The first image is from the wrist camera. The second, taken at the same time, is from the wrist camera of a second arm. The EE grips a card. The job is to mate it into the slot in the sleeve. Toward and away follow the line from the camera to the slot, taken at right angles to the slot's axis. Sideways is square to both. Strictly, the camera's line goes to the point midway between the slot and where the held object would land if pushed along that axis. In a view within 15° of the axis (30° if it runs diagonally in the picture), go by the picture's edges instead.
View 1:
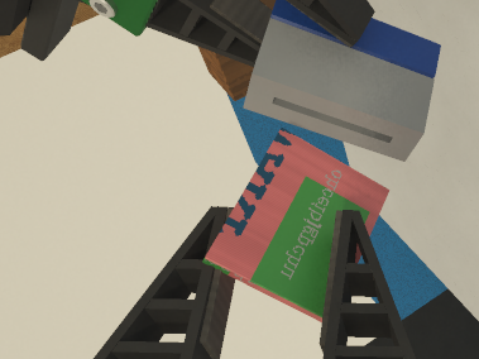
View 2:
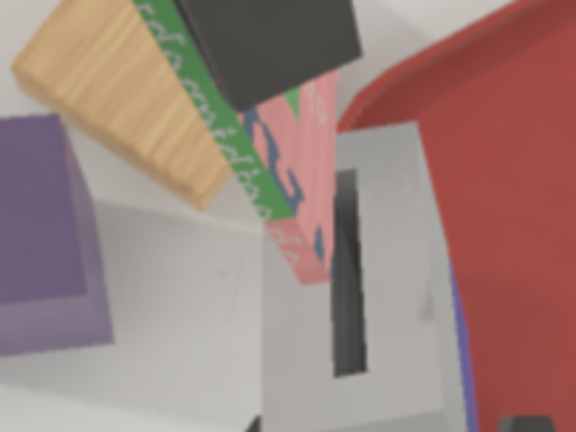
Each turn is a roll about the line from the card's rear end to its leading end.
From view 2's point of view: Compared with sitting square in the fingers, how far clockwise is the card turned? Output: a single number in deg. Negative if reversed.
29

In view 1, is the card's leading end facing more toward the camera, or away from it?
away
